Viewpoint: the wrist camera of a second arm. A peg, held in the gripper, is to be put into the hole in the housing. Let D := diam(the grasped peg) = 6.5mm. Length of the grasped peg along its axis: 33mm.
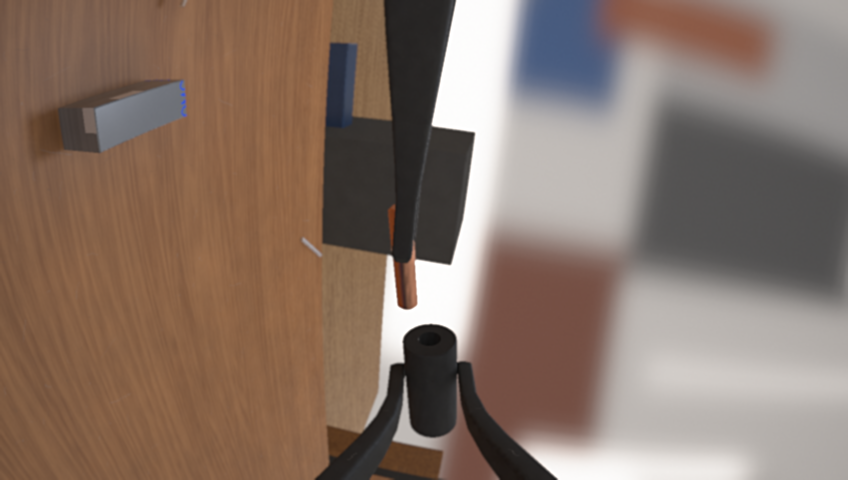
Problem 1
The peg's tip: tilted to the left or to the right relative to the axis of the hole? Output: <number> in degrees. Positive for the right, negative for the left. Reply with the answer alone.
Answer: 1

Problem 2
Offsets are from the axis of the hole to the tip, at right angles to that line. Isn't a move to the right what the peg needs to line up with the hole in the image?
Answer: Yes

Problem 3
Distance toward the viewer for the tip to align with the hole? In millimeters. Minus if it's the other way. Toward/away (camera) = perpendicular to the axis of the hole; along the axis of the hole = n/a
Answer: 4

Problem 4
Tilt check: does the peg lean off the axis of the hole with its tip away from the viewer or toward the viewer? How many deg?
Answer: 0 degrees
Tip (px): (407, 306)
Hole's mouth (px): (429, 338)
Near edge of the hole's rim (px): (430, 346)
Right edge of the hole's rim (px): (441, 338)
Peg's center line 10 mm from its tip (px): (405, 278)
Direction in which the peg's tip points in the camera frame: [0.05, 0.90, 0.44]
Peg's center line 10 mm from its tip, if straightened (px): (405, 278)
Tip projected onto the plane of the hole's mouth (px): (409, 331)
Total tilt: 1 degree
